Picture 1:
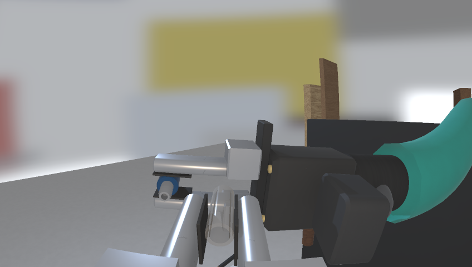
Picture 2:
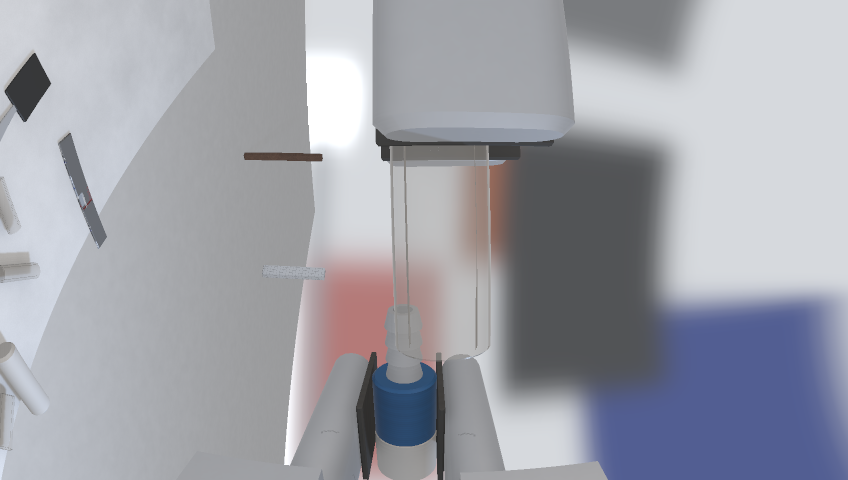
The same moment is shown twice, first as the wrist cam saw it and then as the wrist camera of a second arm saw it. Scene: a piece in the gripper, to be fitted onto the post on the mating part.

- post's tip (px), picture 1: x=164, y=196
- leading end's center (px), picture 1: x=223, y=194
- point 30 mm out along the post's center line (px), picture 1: x=156, y=224
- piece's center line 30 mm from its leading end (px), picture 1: x=220, y=225
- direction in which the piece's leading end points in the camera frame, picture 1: [-0.01, -0.19, 0.98]
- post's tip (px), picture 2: x=403, y=309
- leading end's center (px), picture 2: x=443, y=346
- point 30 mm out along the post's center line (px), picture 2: x=401, y=156
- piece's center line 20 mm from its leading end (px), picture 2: x=439, y=177
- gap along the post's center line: 8.5 mm
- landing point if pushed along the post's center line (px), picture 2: x=441, y=403
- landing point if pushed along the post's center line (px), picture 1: x=221, y=188
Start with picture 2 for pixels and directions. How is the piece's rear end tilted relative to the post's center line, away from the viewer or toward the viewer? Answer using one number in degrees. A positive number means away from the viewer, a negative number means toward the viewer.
9
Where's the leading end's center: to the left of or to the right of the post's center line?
right
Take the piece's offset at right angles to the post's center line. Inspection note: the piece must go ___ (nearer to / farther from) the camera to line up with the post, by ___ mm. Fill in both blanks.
Farther from, 32.4 mm
